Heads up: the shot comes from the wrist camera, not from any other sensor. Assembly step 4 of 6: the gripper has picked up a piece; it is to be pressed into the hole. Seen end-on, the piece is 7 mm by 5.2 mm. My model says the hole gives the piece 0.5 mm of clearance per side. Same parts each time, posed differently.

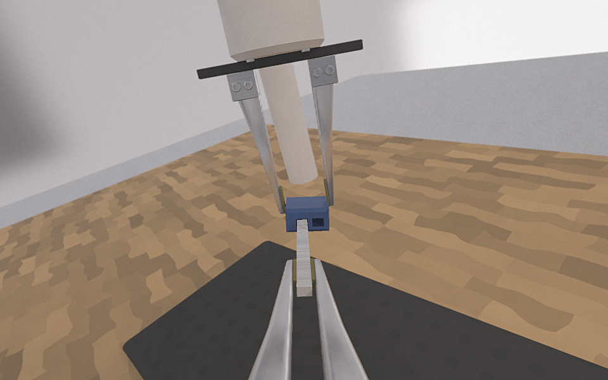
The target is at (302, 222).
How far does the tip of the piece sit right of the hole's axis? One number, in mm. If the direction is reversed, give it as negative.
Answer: 0
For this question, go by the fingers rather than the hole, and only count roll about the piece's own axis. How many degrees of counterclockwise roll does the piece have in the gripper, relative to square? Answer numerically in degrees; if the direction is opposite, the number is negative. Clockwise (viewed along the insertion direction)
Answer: 0
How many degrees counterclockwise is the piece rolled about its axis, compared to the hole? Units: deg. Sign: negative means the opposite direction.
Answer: 0
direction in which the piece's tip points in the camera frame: [-0.02, -0.28, 0.96]

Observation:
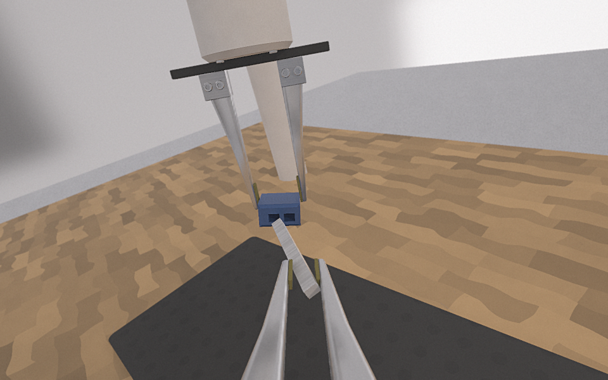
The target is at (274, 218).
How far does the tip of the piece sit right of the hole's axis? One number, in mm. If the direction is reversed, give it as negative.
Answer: 3
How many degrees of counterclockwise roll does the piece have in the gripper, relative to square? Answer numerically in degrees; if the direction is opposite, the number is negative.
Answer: 31
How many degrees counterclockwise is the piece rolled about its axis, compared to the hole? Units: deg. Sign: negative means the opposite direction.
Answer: 31
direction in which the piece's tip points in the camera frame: [-0.27, -0.28, 0.92]

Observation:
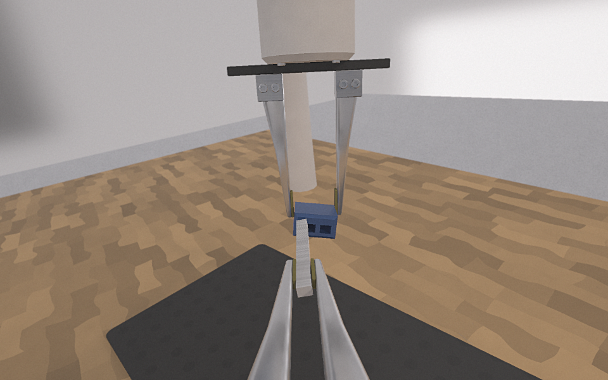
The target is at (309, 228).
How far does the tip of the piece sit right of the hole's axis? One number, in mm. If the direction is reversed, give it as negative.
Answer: -5
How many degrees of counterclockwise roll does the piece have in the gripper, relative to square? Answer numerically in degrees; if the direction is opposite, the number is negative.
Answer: 8
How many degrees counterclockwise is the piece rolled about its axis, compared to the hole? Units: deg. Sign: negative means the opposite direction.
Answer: 15
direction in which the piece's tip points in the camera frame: [-0.02, -0.28, 0.96]

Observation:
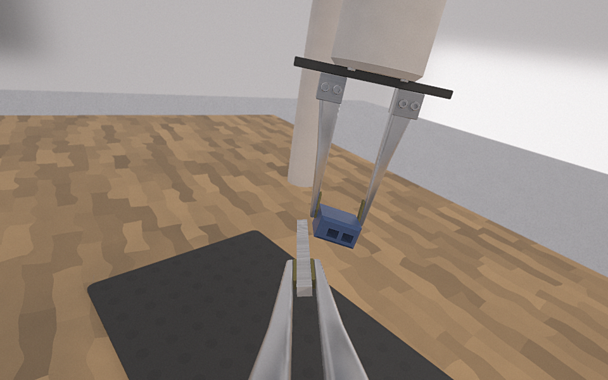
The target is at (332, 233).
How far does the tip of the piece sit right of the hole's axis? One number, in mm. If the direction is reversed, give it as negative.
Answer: -20
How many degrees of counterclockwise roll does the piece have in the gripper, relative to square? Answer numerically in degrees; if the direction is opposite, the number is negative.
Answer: 0
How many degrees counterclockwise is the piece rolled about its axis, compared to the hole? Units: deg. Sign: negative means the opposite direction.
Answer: 21
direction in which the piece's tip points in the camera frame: [-0.02, -0.28, 0.96]
